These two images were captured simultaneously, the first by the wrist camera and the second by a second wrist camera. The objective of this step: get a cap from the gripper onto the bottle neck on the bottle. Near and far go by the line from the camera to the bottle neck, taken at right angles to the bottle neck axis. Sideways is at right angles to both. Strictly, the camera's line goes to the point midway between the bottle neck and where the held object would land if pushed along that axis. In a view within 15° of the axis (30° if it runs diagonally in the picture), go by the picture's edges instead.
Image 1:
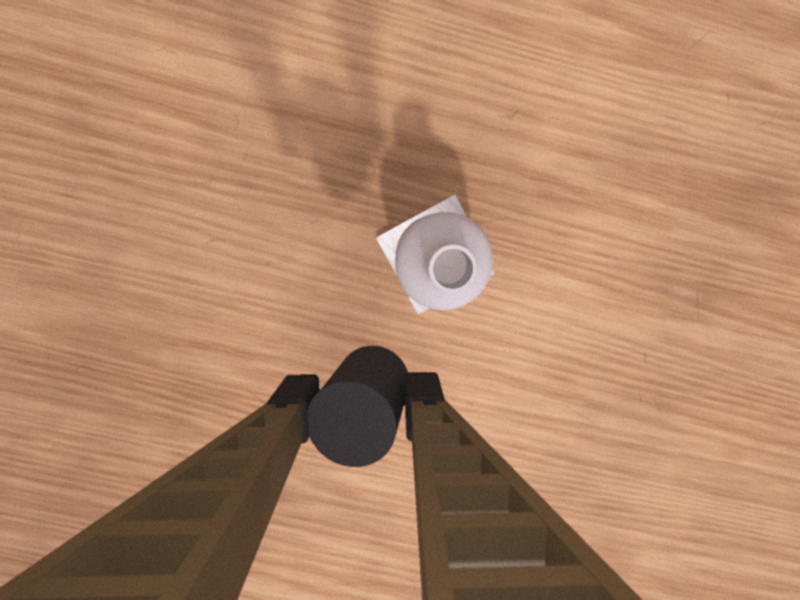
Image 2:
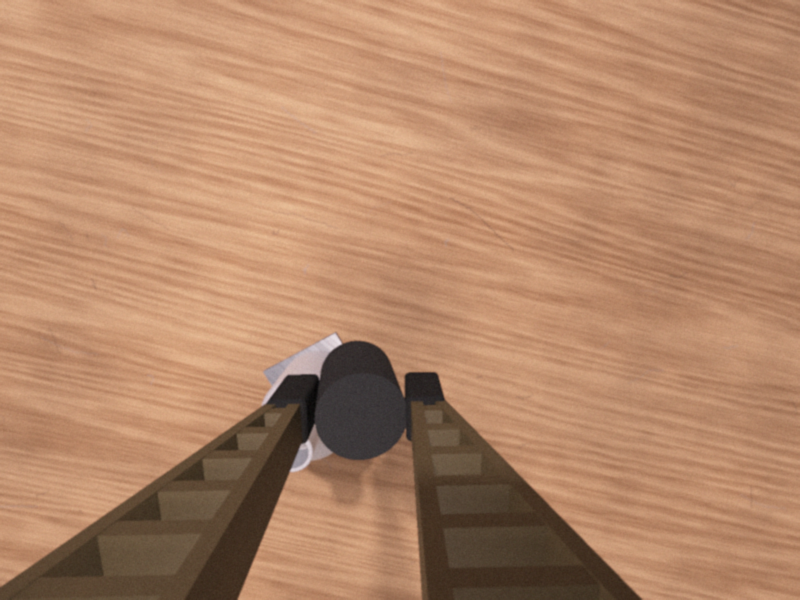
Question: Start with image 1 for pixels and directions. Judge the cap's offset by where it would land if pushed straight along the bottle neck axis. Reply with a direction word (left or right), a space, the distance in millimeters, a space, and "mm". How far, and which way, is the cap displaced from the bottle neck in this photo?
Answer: left 24 mm
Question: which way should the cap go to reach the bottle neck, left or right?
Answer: right
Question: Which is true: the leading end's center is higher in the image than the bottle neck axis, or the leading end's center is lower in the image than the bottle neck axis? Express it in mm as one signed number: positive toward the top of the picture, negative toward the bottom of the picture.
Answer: -31
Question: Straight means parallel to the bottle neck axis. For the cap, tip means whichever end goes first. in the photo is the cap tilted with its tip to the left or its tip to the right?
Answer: right
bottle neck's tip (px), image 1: (453, 269)
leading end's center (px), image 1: (374, 379)
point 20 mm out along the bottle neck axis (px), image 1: (463, 277)
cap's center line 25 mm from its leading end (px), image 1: (353, 419)
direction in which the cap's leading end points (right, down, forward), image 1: [0.12, -0.20, 0.97]
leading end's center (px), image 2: (356, 375)
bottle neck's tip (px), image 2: (289, 452)
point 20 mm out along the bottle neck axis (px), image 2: (272, 489)
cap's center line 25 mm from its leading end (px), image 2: (361, 411)
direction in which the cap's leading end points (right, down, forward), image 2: [-0.15, -0.18, 0.97]
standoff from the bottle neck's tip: 12 mm
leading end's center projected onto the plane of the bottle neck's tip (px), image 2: (360, 362)
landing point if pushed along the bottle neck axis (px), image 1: (376, 366)
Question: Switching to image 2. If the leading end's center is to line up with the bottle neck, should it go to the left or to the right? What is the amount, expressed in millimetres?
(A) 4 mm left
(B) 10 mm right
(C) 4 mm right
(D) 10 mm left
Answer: D
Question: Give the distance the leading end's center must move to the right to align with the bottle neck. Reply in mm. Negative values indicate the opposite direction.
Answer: -10
